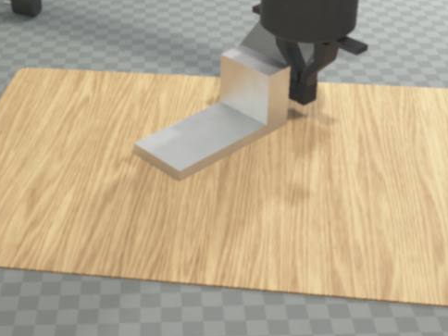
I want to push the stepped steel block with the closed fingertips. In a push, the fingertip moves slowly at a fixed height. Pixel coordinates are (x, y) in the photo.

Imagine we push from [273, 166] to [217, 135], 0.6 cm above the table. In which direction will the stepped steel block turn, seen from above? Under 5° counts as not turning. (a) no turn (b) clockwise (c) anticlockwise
b
